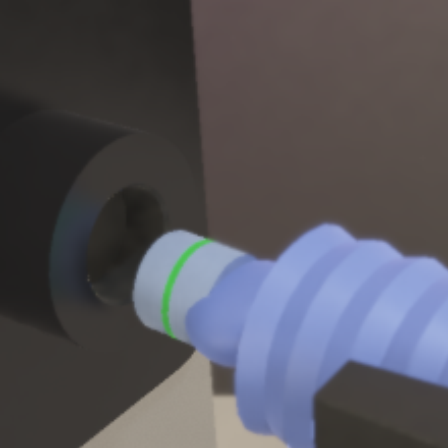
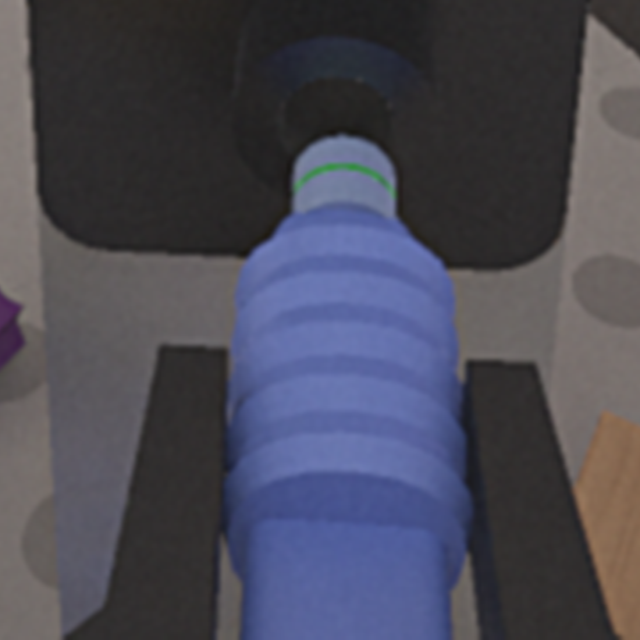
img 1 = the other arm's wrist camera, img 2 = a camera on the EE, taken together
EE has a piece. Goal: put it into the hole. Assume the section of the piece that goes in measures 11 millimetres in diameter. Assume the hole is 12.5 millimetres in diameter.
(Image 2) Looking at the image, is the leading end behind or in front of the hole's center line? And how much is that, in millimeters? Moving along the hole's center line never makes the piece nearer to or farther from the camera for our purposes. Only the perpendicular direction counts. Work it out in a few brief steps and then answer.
Image 2: leading end at [343, 173], hole at [336, 125]
Image 1: leading end at [165, 278], hole at [130, 245]
Let g be the gap along the axis, d the offset away from image 2's camera, and s the offset to the right in image 2
s ≈ 0.8 mm
In image 2 it looks 4.9 mm out along the axis: 0.65 g + 0.76 d = 4.9
In image 1 it looks 2.2 mm across the axis (down is positive): 0.79 d - 0.61 s = 2.2
Solving: g = 3.6 mm, d = 3.4 mm
Answer: behind, 3.4 mm
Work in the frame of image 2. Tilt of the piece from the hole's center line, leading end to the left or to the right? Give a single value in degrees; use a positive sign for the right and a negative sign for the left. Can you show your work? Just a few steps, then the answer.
Leading end at [343, 173]
30 mm back along its center line: [345, 428]
If it were straight, that would be at [345, 414]
The difference has a component of 0.1 px to the left
At about 10.96 px/mm, that's 0.1 / 10.96 = 0.0 mm
Its rear end leans asin(0.0 / 30) = 0° that way
Answer: 0
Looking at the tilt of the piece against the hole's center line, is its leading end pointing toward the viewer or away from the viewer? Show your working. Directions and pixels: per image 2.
If it were straight, the piece would be seen about 43° from end-on
It's seen about 46° from end-on
Its rear end leans 46 - 43 = 3° away from the viewer, so its leading end points toward the viewer
Answer: toward
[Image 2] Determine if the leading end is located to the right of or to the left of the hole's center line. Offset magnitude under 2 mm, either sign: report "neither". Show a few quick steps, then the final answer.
Leading end at [343, 173], hole at [336, 125]
Gap along the axis ≈ 3.6 mm
Pushed straight in, it lands at [343, 149]
Its miss has a component of 6.9 px to the right
Scale that way ≈ 8.89 px/mm
Offset = 6.9 / 8.89 = 0.8 mm
Answer: neither
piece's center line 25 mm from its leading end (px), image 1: [367, 358]
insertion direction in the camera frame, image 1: [-0.85, -0.30, 0.43]
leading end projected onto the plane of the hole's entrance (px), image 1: [138, 269]
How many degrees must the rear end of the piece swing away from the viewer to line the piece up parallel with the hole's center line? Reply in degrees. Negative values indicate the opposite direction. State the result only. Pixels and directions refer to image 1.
-2
